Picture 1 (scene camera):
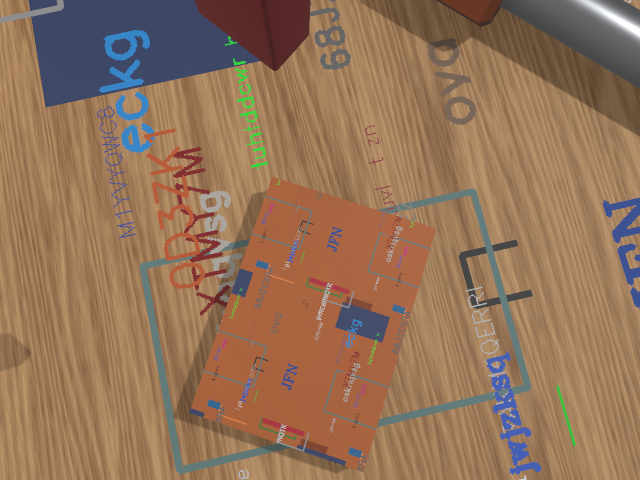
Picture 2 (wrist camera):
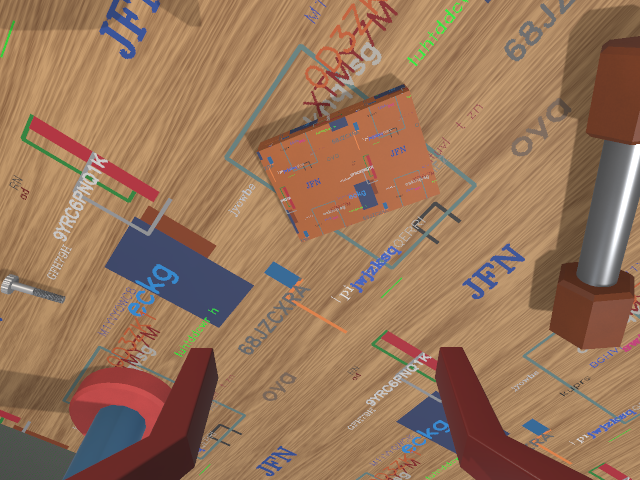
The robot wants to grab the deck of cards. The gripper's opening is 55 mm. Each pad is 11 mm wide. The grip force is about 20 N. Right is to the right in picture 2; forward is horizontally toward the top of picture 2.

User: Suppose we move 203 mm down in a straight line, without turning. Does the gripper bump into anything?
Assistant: Yes.
